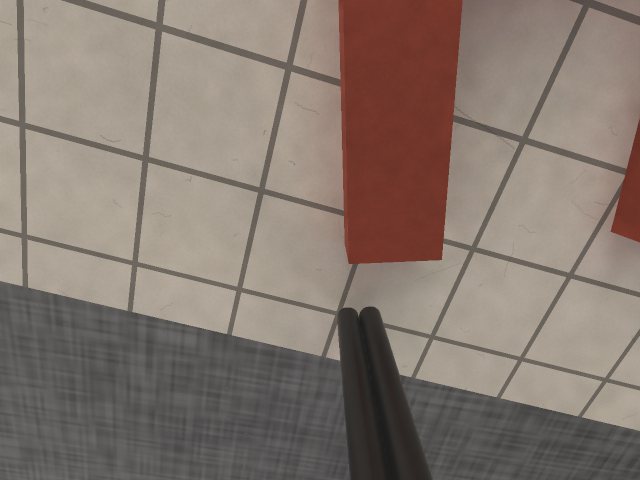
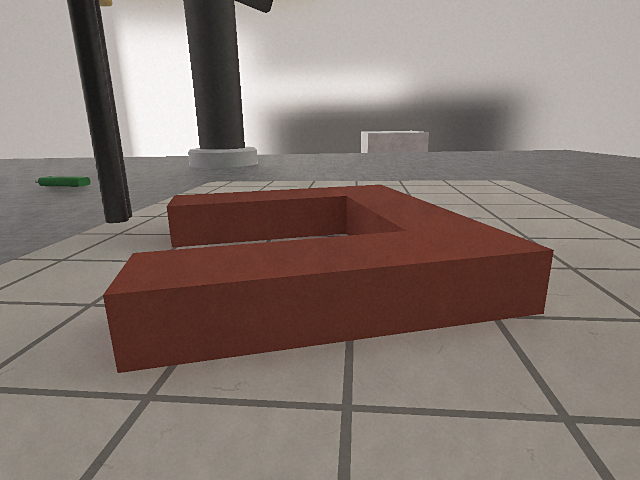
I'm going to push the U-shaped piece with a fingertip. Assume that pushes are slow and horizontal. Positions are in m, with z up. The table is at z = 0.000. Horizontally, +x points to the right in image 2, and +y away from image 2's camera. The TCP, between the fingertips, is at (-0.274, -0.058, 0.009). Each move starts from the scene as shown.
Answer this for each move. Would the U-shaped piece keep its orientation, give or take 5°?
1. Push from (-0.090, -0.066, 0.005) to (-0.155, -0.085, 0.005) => Yes.
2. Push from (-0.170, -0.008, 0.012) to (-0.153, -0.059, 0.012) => No.
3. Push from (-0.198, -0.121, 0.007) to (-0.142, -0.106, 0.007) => No.
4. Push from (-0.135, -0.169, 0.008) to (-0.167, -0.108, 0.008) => Yes.
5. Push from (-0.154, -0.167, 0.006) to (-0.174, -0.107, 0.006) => Yes.
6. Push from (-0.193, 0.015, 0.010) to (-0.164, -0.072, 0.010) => No.
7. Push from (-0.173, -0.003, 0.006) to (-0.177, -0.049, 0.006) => Yes.
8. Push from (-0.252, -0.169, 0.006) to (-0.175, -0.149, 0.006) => No.
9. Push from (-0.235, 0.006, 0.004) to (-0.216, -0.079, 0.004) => No.
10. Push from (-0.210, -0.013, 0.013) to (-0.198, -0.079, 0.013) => No.
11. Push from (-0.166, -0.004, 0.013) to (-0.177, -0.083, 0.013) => Yes.
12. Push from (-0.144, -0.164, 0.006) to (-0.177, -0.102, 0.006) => Yes.
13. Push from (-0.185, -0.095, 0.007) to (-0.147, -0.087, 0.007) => Yes.
